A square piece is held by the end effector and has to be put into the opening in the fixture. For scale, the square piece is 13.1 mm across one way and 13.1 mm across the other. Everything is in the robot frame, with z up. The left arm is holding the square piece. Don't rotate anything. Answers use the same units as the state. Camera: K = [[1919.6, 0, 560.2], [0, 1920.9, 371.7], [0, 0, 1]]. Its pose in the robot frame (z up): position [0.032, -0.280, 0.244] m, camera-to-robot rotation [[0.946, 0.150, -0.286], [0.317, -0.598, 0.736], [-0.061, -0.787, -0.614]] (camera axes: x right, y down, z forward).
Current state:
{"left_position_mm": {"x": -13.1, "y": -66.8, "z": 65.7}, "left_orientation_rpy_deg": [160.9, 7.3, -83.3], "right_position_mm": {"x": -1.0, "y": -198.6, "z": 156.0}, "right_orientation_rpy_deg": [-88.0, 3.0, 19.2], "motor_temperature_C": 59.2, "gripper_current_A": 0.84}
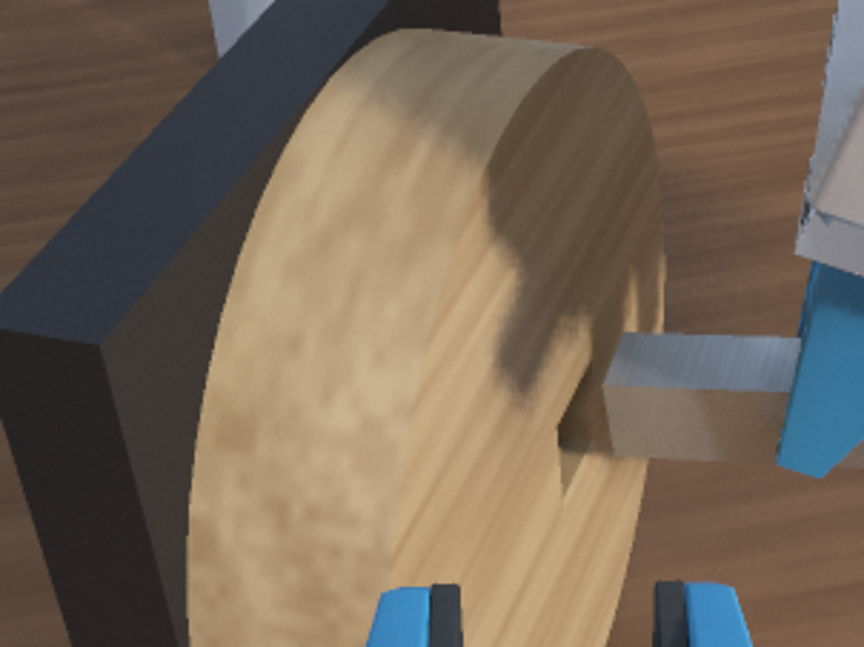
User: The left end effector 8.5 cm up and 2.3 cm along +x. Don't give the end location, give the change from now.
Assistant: {"x": 23.0, "y": 0.0, "z": 85.0}
